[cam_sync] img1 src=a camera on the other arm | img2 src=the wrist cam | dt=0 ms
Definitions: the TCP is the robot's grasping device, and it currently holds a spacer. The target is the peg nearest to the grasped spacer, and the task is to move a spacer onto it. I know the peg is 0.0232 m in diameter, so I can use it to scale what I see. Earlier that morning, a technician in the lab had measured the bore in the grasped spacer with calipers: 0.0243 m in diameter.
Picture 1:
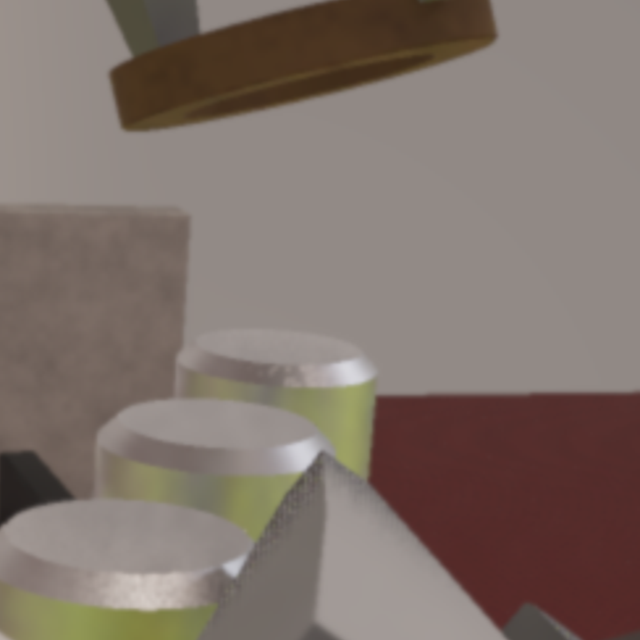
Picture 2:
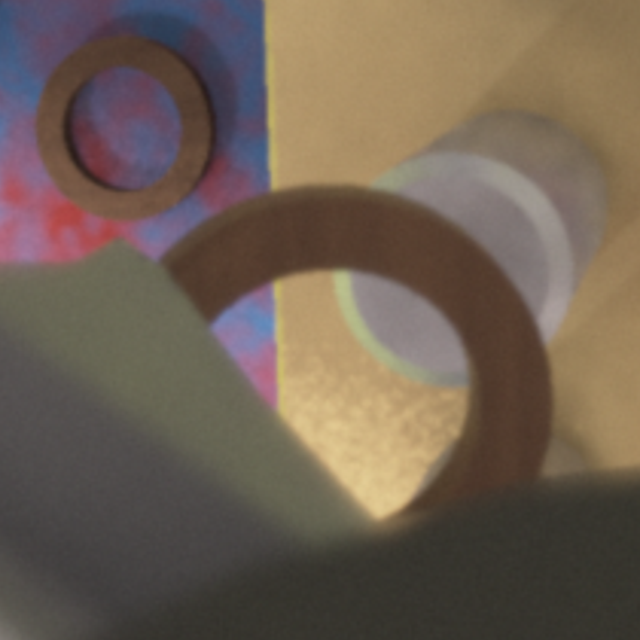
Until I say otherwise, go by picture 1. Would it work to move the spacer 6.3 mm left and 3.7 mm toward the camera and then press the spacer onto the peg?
No. Swing the spacer's back end 17 degrees right and 9 degrees toward the camera, pivoting on its leading end. Then make that move, and push it straight on.
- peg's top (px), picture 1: (217,422)
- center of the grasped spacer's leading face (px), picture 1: (308,87)
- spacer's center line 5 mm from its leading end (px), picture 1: (296,33)
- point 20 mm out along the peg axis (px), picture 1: (231,214)
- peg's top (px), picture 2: (447,275)
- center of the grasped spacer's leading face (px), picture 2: (320,396)
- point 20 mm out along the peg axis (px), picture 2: (412,315)
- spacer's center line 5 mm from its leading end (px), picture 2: (327,416)
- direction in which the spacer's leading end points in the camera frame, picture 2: [0.00, -0.32, 0.95]
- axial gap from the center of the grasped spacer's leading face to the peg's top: 31.8 mm
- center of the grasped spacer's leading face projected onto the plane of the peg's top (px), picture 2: (390,321)
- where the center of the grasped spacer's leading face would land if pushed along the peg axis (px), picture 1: (282,418)
